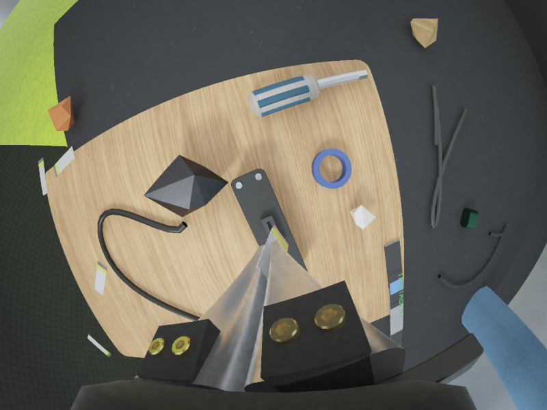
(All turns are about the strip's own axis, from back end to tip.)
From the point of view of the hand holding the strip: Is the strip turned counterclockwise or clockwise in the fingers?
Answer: Counterclockwise
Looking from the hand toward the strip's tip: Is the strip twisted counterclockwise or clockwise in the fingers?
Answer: Counterclockwise
